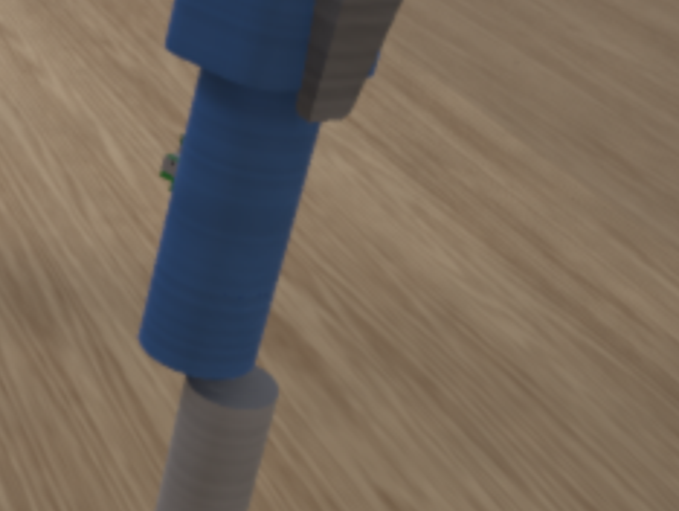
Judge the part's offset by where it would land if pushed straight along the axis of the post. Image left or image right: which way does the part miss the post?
Image left

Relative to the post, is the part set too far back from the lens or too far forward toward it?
Too far back from the lens, 3.5 mm.

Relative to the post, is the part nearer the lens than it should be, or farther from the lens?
Farther

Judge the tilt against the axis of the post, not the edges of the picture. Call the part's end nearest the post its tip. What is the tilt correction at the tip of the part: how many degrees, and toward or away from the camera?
4° away from the camera
